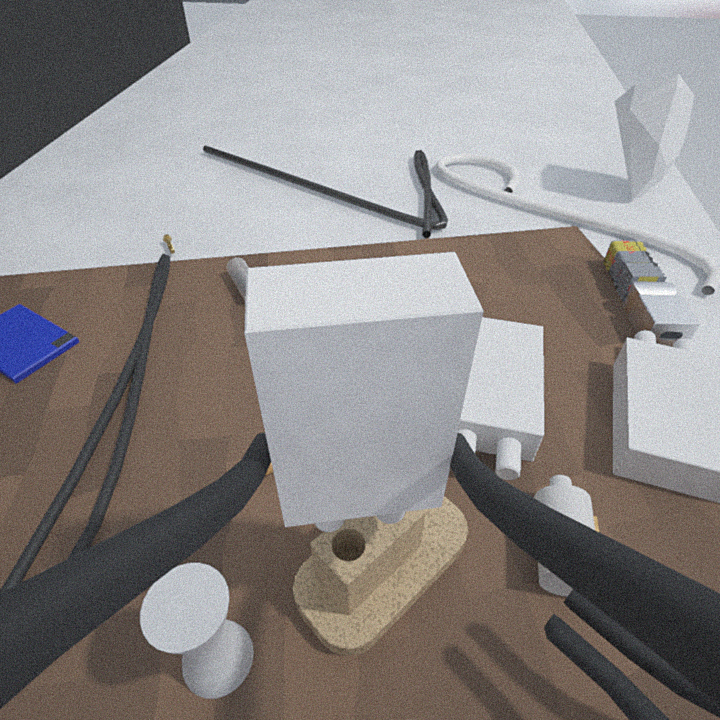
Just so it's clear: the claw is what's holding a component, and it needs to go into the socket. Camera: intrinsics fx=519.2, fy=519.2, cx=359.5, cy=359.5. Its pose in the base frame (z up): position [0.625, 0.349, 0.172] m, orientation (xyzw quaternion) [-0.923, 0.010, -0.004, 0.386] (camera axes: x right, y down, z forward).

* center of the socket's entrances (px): (369, 525)
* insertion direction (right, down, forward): [0.00, 0.71, 0.70]
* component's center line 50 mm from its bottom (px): (359, 393)

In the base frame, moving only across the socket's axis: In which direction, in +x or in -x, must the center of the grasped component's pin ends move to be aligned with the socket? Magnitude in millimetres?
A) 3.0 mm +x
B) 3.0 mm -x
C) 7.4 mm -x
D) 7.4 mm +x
A
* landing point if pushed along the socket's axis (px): (359, 531)

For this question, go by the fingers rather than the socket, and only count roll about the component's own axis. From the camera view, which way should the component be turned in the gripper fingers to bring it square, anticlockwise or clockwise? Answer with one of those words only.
clockwise

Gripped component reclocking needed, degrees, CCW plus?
-8°
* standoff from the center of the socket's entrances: 10.0 mm

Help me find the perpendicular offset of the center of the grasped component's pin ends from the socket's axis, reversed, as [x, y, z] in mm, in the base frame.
[3.0, 1.7, 0.0]

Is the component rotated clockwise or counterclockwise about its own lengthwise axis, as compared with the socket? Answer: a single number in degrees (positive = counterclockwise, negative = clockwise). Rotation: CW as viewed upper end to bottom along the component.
-35

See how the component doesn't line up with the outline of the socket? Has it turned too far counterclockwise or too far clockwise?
clockwise
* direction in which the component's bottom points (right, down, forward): [0.00, 0.71, 0.70]
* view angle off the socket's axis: 28 deg

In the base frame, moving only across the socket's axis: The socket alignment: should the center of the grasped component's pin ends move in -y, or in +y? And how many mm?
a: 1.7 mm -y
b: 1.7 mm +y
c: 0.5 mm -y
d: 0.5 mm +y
b
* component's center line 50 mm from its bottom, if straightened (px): (359, 393)

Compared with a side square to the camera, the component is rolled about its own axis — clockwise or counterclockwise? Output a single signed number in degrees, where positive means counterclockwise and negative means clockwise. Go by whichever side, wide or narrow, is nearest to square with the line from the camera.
+8

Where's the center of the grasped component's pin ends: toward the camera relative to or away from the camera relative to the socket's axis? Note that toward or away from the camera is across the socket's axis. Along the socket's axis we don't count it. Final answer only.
toward

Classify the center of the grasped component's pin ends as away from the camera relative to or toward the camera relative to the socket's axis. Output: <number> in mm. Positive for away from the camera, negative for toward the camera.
-1.8

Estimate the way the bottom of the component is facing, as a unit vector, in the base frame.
[0.00, 0.00, -1.00]
